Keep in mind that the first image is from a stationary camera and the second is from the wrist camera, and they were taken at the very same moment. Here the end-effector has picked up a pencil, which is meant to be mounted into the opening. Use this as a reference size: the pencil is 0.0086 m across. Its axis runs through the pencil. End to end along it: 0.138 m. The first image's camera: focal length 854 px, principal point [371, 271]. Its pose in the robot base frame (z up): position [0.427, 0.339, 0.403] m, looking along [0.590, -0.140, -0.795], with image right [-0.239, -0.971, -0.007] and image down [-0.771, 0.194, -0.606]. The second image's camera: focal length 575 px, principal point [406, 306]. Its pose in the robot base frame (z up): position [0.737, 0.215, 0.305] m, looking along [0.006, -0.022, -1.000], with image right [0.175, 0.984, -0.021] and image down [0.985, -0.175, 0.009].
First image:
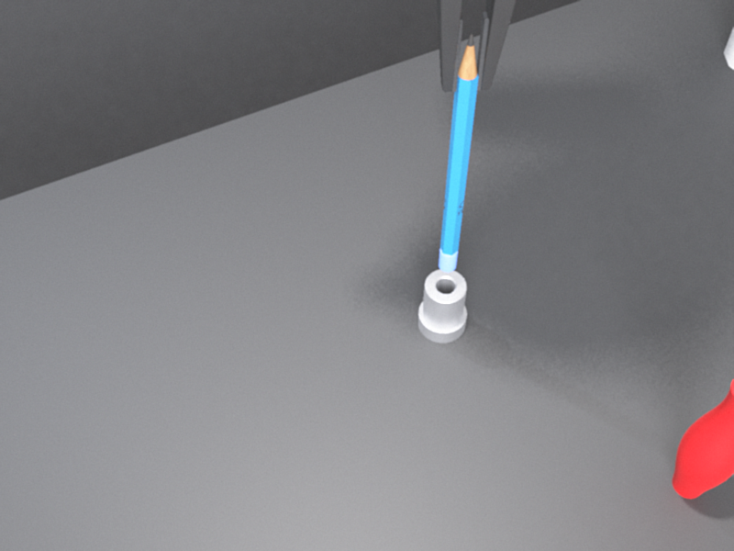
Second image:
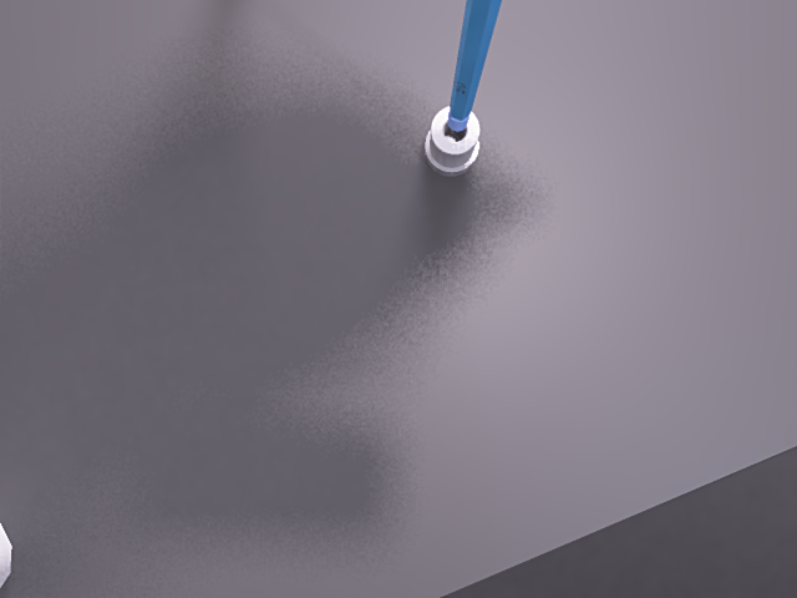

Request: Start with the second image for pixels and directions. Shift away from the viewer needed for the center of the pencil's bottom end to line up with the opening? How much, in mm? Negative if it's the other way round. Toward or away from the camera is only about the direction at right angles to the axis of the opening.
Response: 1
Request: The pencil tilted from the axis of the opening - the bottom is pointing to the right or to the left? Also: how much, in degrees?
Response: 0 deg
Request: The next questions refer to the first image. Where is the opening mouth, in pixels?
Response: [445, 285]
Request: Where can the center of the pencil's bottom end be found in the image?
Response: [447, 266]
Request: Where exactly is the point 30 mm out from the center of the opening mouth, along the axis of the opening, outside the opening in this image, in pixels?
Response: [449, 248]
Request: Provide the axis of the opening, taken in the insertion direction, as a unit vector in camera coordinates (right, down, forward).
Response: [0.01, 0.61, 0.80]
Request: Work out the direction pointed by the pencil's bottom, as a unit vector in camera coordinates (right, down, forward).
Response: [0.01, 0.61, 0.80]
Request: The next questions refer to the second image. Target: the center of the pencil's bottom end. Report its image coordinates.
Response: [457, 121]
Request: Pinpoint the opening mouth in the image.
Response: [455, 130]
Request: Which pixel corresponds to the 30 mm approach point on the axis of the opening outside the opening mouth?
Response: [460, 106]
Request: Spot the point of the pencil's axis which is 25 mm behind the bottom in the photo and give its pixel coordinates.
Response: [462, 100]
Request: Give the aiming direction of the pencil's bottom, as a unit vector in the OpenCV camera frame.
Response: [0.02, -0.01, 1.00]
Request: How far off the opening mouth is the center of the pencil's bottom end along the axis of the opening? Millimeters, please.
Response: 15 mm
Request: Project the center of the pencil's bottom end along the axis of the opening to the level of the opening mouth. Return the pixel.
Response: [455, 132]
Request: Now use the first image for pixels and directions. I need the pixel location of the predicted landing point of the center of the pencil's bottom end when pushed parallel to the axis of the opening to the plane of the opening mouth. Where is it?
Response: [445, 284]
